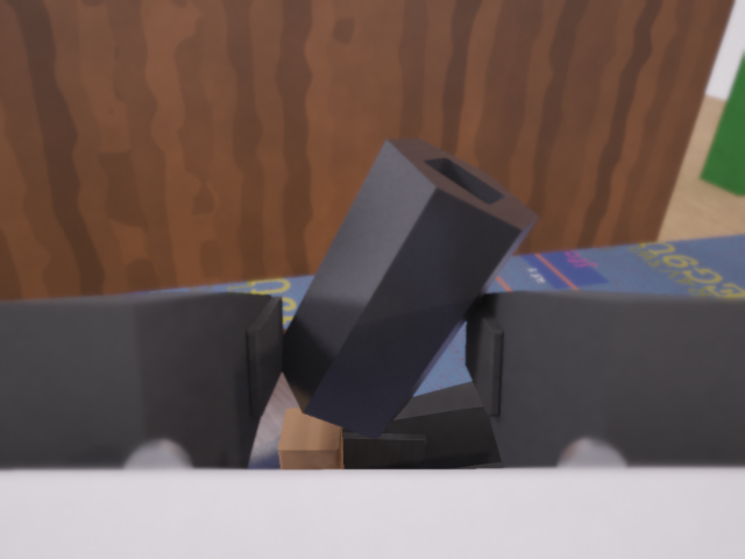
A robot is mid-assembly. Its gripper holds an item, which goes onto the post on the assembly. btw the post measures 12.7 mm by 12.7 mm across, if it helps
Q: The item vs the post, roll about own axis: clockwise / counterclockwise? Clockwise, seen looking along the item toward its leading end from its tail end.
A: clockwise

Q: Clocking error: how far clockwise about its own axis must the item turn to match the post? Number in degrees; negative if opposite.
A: -29

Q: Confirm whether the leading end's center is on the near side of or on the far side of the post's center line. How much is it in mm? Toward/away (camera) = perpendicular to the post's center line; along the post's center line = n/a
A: 0.9 mm to the near side

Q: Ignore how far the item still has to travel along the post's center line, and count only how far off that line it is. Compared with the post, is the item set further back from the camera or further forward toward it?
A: Further forward

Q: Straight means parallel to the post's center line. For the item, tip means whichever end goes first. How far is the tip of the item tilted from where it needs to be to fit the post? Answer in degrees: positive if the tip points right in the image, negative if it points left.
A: -27°

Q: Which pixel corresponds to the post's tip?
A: (311, 428)

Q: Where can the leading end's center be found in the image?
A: (341, 381)

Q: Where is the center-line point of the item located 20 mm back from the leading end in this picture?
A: (386, 308)

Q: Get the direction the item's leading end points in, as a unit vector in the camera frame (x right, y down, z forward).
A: [-0.46, 0.78, 0.42]

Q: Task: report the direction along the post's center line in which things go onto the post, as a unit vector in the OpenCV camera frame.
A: [0.00, 0.88, 0.48]

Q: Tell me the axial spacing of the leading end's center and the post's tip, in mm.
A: 13.0

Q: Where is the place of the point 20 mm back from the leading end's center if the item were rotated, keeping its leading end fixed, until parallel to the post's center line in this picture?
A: (338, 298)

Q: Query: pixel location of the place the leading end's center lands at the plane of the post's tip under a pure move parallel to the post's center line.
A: (343, 428)
